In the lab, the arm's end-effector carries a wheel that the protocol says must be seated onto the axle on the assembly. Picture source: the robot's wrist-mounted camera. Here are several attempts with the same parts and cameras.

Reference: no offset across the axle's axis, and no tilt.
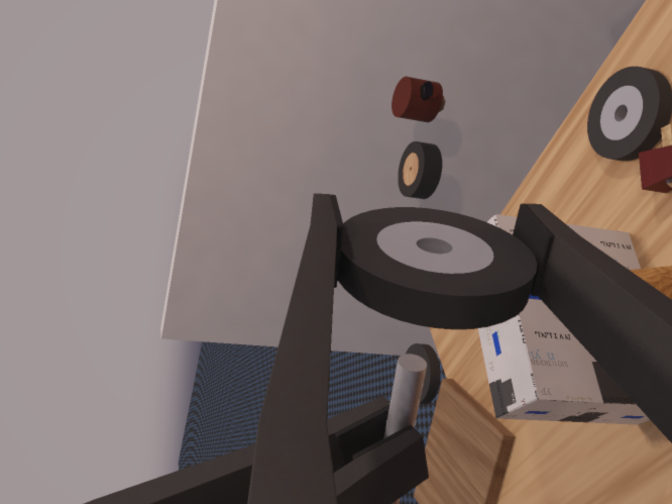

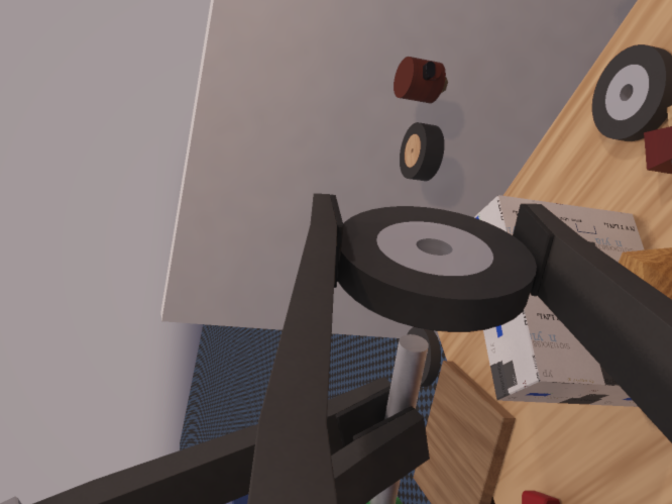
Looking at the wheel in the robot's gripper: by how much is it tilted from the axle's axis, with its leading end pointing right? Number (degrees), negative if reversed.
0

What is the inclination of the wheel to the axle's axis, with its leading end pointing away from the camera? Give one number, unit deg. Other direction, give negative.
0
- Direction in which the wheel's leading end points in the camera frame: [-0.06, 0.88, 0.48]

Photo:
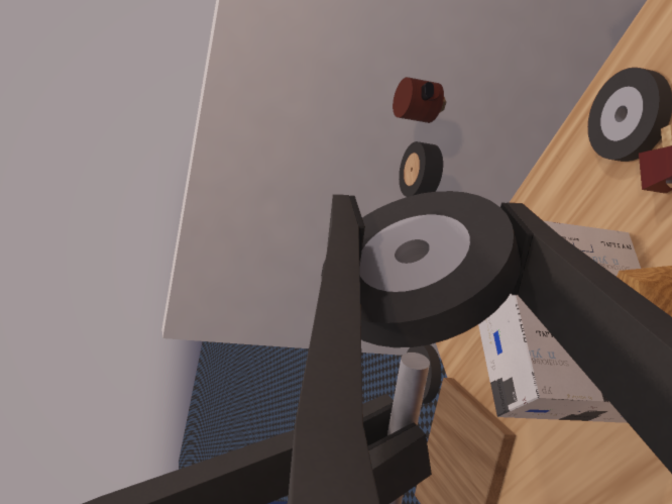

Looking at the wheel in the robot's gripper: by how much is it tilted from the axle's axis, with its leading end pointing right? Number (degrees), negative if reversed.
23

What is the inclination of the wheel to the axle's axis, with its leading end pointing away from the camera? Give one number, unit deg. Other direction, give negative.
17
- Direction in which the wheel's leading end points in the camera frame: [0.40, 0.74, 0.54]

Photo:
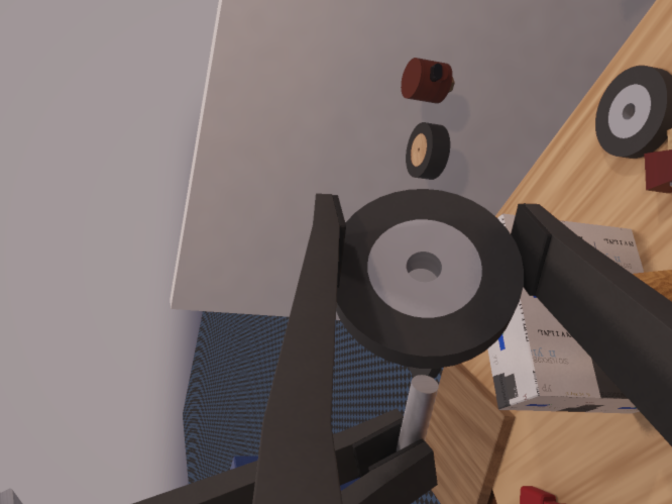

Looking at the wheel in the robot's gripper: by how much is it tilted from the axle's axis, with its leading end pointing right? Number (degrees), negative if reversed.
1

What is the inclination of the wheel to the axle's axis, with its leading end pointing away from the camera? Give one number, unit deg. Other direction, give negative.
30
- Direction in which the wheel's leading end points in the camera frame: [0.13, 0.50, 0.86]

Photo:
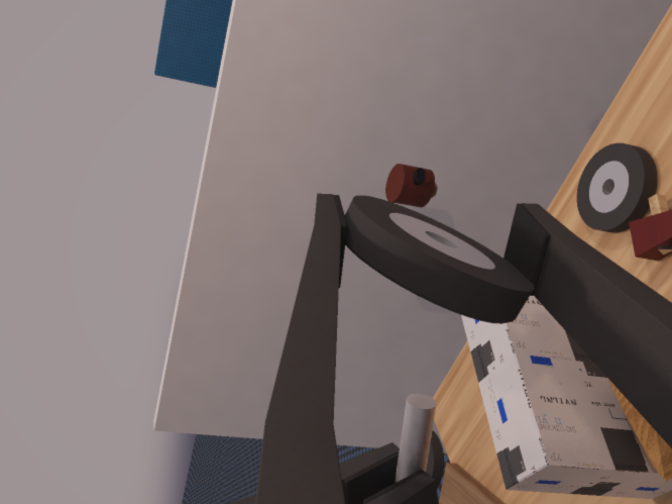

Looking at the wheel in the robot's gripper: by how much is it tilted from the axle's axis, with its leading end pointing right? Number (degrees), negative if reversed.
-20
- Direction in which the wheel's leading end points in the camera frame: [-0.40, 0.87, 0.30]

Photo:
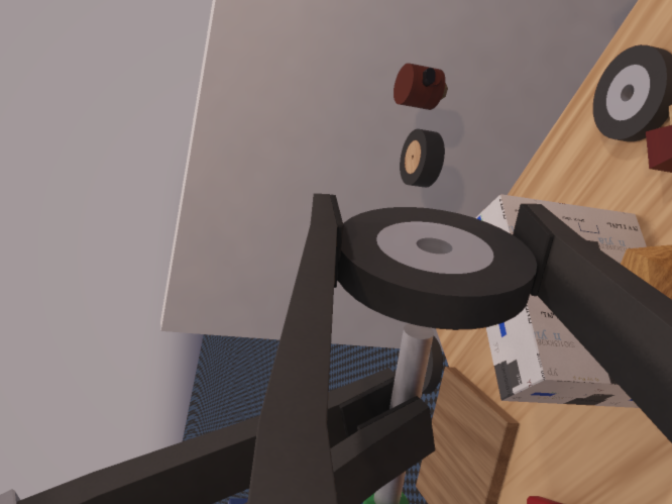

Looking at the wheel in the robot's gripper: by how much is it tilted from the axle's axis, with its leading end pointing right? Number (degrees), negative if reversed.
0

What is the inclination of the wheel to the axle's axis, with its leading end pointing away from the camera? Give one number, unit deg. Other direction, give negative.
0
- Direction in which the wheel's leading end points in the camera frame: [-0.05, 0.89, 0.46]

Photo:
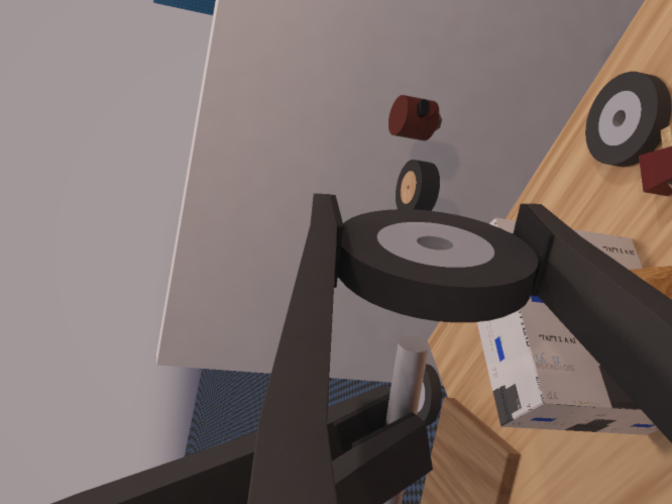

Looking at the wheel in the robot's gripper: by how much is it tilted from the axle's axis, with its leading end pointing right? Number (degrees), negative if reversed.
0

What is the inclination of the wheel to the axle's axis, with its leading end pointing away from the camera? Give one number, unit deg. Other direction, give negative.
0
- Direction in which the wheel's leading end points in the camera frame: [-0.05, 0.91, 0.40]
